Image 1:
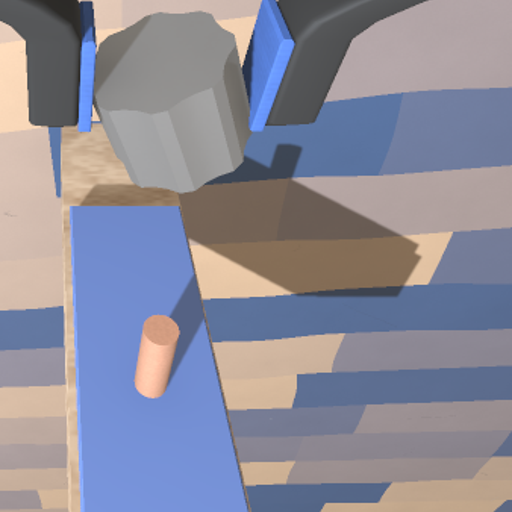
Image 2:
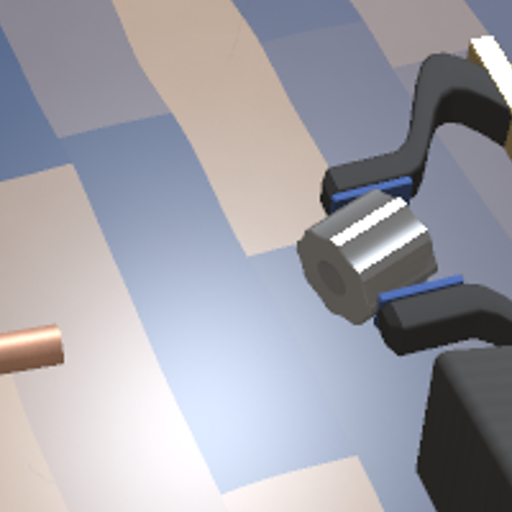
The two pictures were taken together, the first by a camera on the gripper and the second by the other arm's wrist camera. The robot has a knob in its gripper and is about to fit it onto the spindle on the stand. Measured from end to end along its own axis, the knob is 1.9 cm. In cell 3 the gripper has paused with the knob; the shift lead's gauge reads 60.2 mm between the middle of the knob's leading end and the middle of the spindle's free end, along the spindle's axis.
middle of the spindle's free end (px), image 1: [161, 329]
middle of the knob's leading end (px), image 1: [182, 140]
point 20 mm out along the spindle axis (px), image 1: [171, 277]
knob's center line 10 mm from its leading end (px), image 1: [169, 99]
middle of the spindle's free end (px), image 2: [59, 344]
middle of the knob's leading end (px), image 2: [331, 278]
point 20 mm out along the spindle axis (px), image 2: [152, 328]
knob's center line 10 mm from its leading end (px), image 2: [367, 255]
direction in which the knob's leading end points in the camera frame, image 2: [-0.84, 0.47, -0.25]
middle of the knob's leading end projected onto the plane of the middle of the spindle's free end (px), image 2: [55, 325]
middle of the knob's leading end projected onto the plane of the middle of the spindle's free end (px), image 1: [147, 337]
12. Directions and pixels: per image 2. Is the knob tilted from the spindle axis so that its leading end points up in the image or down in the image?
down
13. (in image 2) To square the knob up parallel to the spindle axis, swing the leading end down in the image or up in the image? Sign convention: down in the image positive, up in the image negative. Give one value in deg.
-21
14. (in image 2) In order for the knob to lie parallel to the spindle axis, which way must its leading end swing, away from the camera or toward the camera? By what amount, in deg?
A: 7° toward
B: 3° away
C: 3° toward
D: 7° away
D
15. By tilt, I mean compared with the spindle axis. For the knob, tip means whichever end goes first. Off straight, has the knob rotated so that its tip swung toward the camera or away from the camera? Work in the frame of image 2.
Toward the camera
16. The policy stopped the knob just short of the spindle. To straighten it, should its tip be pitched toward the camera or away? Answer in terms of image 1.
Its tip should be pitched toward the camera.
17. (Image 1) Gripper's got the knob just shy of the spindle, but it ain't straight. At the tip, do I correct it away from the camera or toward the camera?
Toward
